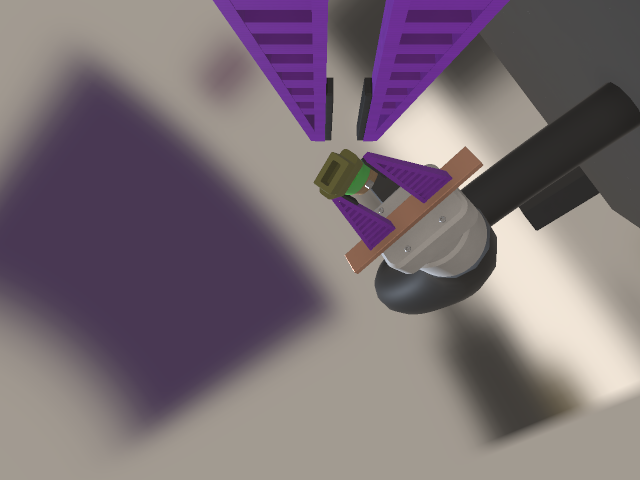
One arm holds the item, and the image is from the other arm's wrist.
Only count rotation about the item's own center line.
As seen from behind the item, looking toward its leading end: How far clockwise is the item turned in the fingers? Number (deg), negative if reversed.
14.2
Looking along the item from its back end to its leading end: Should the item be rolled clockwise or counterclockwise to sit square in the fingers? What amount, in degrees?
counterclockwise, 14.2°
